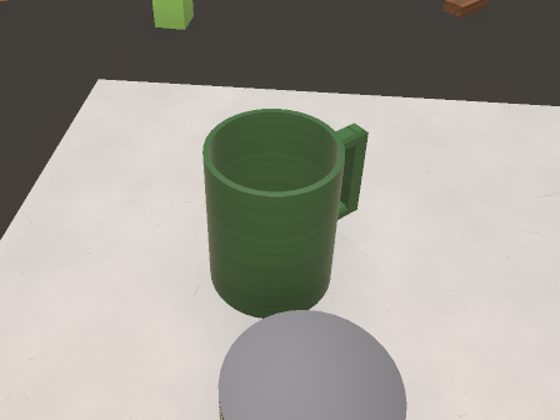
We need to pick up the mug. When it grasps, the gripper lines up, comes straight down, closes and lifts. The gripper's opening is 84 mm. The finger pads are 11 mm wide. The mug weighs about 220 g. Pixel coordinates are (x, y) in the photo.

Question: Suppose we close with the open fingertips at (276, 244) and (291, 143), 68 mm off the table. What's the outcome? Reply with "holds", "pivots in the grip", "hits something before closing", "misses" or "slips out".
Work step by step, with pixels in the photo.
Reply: Way in: clear.
The fingers overlap it by 28 mm from their tips.
Width at the pads: 73 mm
Once gripped, the pads press on it head-on.
Weight: about 220 g
Center of mass: (280, 217), 5 mm horizontally from the middle of where it's gripped
The pads can hold that.
Answer: holds
